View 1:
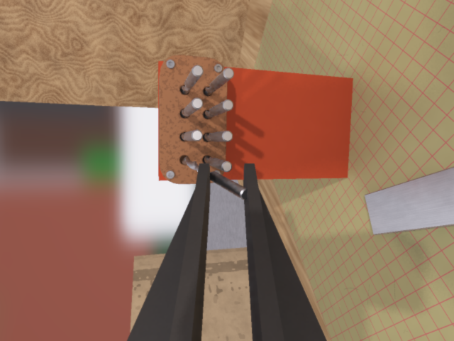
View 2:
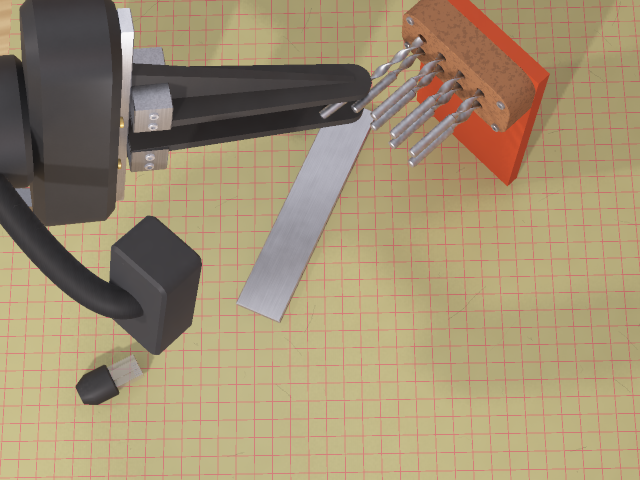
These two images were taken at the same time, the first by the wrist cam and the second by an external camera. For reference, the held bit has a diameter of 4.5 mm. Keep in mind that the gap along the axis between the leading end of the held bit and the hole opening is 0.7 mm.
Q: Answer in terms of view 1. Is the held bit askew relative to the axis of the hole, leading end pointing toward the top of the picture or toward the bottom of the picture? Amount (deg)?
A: Up, 10°
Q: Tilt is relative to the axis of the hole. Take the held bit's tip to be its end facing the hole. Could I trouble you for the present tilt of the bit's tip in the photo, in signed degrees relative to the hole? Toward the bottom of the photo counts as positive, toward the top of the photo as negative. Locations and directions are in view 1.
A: -10°
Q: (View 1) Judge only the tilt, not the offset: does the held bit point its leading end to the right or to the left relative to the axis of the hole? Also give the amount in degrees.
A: Left, 16°
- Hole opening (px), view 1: (184, 159)
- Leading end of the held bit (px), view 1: (184, 159)
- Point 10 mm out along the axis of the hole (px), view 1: (186, 161)
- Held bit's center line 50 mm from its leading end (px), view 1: (234, 188)
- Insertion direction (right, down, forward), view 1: [-0.26, -0.09, 0.96]
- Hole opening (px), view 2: (422, 39)
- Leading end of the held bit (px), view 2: (421, 40)
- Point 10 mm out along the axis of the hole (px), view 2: (406, 52)
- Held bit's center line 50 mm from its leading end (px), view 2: (334, 105)
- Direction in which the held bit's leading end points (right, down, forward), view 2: [0.79, -0.59, -0.12]
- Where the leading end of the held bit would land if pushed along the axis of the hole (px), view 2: (422, 39)
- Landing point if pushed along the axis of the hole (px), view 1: (184, 159)
